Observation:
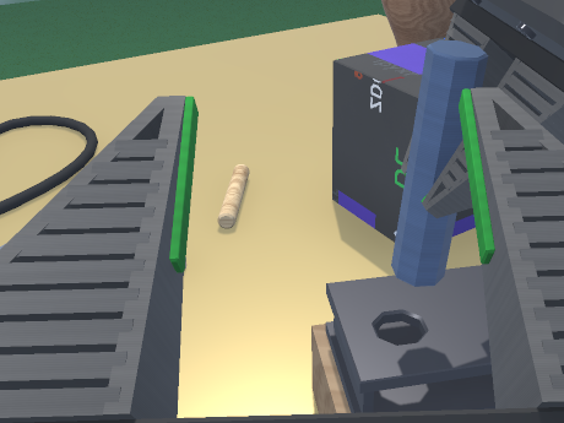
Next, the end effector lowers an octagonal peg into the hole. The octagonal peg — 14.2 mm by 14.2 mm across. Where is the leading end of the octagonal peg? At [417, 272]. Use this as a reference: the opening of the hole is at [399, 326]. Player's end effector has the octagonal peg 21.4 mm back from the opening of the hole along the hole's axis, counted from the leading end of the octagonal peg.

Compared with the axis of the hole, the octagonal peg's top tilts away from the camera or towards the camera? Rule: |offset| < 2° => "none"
none
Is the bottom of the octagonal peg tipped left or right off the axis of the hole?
left
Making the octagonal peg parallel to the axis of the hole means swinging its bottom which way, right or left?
right
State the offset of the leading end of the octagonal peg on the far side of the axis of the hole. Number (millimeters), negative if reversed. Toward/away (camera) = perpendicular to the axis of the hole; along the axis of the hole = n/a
-2.4
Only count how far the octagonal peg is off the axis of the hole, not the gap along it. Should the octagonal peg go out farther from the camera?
Yes
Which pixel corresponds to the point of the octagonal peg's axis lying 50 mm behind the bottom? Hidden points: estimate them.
[446, 113]
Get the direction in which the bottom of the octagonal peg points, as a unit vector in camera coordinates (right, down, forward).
[-0.10, 0.91, 0.41]
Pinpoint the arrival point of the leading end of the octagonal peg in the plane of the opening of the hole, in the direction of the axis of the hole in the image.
[413, 333]
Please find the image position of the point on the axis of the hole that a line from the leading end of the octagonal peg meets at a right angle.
[403, 266]
